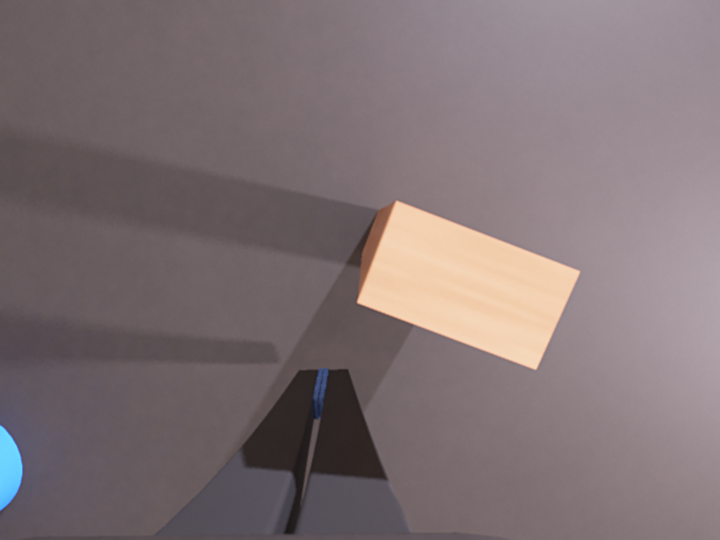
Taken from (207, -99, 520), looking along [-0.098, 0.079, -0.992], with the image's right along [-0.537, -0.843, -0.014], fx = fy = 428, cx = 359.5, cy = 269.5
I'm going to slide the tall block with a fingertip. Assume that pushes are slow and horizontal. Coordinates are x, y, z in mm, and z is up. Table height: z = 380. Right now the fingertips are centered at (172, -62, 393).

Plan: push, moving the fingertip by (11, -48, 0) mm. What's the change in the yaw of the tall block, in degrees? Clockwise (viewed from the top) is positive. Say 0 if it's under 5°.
-26
